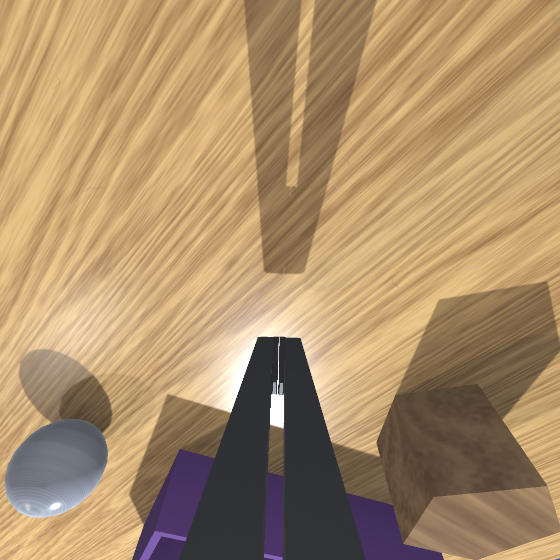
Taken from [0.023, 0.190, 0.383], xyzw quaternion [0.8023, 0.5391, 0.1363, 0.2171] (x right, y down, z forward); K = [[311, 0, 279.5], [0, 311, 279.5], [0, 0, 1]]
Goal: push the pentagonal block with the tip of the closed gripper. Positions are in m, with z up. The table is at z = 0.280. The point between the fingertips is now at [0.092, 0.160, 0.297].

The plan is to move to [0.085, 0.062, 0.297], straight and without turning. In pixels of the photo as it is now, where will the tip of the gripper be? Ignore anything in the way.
[54, 397]

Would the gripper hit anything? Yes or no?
No

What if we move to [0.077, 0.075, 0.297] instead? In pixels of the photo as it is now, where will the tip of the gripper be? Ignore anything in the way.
[65, 376]
